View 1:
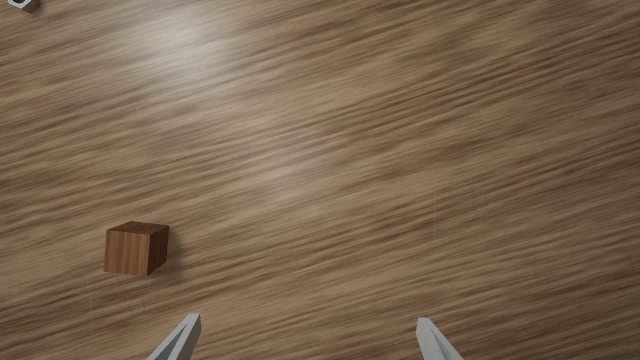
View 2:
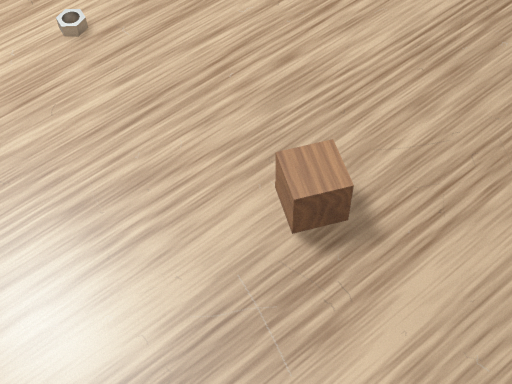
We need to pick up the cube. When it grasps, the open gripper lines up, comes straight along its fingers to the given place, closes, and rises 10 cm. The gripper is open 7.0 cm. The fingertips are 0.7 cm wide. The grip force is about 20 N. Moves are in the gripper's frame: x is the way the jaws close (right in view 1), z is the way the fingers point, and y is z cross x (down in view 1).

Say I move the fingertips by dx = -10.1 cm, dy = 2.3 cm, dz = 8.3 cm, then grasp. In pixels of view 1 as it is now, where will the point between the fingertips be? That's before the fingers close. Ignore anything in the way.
(138, 245)

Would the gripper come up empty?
No

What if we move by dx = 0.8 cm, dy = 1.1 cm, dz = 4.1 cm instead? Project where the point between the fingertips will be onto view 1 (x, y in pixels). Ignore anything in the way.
(327, 274)

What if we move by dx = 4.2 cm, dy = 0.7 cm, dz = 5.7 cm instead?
(395, 250)

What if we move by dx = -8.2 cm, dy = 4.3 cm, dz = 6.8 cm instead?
(165, 289)

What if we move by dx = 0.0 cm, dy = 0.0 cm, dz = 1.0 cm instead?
(310, 301)

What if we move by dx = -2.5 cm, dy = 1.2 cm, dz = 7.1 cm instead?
(264, 240)

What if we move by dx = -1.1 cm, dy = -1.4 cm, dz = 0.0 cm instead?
(275, 287)

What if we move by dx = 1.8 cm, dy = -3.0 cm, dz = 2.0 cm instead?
(363, 213)
